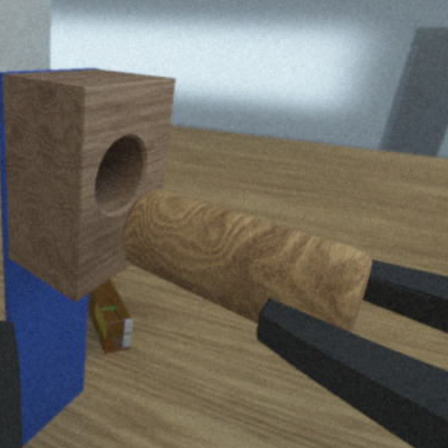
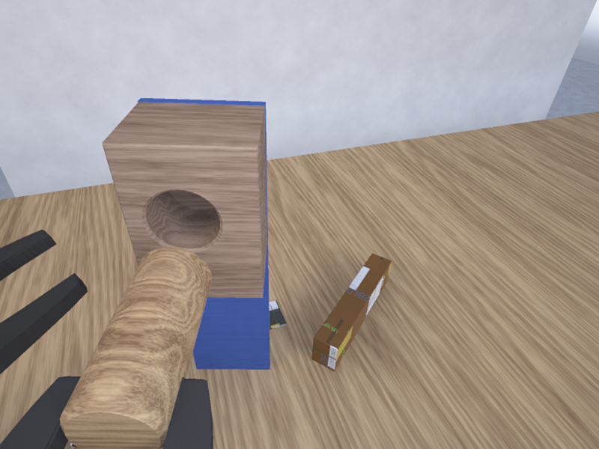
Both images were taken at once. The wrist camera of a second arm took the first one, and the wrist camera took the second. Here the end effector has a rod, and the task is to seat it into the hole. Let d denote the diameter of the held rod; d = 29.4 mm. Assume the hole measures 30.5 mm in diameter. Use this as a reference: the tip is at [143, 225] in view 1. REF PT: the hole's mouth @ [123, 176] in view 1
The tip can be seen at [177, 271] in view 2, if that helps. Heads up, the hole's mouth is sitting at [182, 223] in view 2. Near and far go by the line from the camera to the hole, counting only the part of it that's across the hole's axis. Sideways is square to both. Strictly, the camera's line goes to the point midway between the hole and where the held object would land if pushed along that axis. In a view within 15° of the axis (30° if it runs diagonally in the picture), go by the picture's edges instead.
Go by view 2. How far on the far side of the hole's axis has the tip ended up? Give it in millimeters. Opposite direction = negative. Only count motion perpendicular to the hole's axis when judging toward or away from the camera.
15.4
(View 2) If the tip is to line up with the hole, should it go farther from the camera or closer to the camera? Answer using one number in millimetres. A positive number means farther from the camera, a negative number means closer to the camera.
-15.4
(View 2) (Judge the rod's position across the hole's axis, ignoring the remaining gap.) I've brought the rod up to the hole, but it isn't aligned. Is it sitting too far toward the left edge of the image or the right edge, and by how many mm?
The right edge, 4.3 mm
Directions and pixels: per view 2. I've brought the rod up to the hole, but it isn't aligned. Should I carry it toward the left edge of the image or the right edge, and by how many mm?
The left edge, 4.3 mm
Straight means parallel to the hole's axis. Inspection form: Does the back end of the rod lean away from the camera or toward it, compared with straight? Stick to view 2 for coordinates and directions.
The back end leans 2° toward the camera.
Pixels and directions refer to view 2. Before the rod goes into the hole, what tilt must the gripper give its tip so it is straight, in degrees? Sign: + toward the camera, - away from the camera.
+2°
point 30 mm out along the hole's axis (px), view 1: [194, 199]
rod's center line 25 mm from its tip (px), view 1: [205, 249]
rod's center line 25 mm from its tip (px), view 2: [159, 318]
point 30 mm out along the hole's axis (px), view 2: [163, 274]
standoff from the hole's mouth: 12.5 mm
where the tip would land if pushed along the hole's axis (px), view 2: [183, 251]
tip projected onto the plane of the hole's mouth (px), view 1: [117, 214]
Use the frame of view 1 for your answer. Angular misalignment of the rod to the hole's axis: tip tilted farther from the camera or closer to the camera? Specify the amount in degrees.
2° farther
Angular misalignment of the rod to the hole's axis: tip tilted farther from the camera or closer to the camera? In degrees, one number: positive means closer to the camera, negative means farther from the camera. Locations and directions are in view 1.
-2
